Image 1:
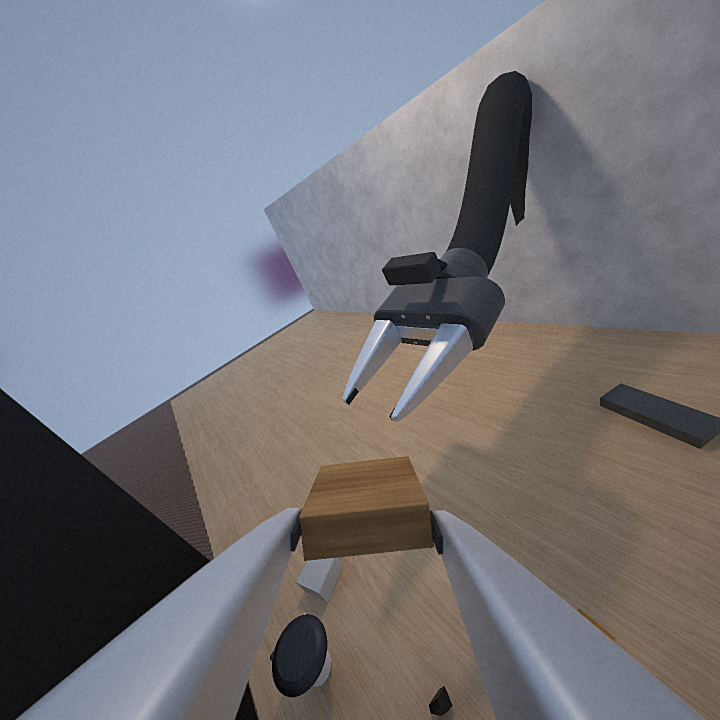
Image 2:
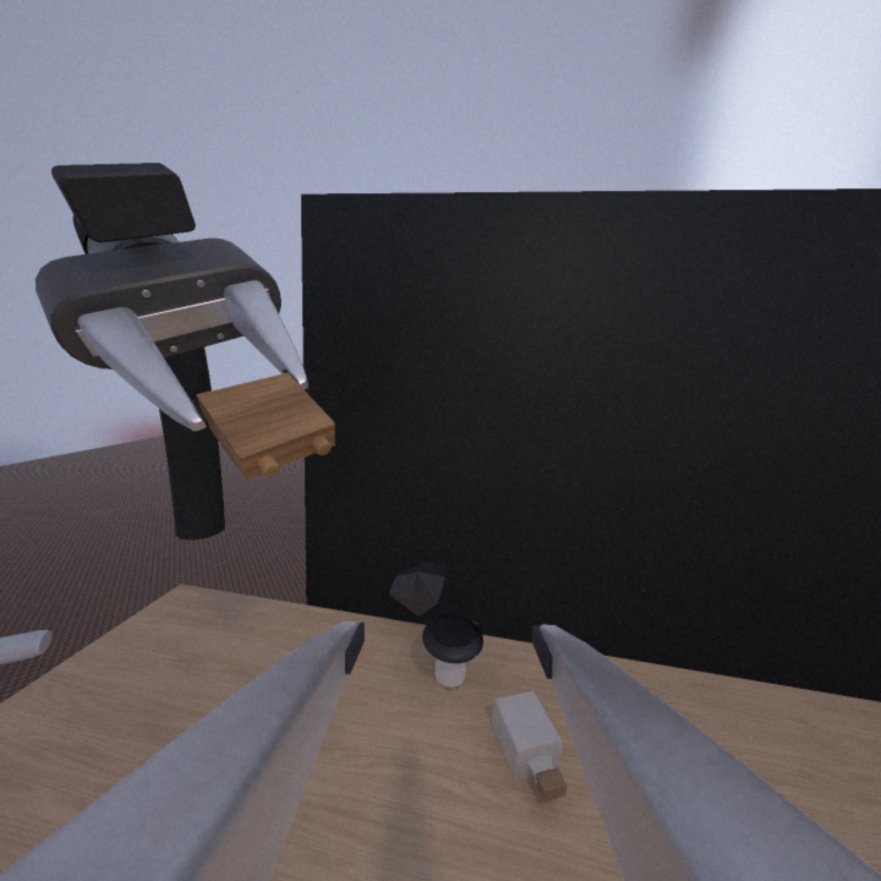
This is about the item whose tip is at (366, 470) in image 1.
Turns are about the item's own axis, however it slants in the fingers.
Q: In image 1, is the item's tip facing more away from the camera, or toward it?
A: away
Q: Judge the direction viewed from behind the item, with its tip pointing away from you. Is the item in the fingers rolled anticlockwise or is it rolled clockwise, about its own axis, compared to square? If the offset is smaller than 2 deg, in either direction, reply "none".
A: anticlockwise
